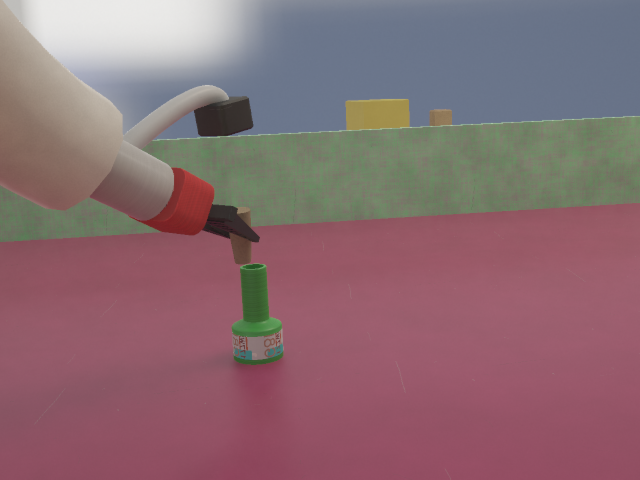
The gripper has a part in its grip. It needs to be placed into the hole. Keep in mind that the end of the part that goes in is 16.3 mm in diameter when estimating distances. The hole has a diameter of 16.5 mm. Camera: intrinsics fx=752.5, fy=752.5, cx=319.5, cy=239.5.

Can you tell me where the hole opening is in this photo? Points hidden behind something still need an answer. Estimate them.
[253, 266]
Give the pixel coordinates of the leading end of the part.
[243, 261]
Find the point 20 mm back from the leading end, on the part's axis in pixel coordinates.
[240, 236]
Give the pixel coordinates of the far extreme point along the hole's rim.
[252, 264]
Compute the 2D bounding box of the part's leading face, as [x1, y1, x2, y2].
[234, 258, 251, 264]
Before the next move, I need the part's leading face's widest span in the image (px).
16 px
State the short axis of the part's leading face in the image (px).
5 px
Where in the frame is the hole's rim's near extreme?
[253, 268]
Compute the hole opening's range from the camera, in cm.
58.1 cm
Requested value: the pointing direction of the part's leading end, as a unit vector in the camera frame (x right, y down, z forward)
[0.05, 0.95, 0.32]
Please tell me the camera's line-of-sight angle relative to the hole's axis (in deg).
77°
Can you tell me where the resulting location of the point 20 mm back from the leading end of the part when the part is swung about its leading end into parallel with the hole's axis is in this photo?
[241, 235]
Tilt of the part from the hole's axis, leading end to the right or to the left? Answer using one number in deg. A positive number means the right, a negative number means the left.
1
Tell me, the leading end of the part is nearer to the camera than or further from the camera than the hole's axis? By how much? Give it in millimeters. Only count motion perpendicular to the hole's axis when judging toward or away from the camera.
Hard to tell from this view: somewhere between 21.0 mm nearer and 6.0 mm nearer. I'd look again from closer, or from another side.
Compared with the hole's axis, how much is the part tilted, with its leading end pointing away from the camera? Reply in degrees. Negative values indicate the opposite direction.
8
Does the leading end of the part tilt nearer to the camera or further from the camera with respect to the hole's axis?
Further
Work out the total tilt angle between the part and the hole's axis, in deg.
8°
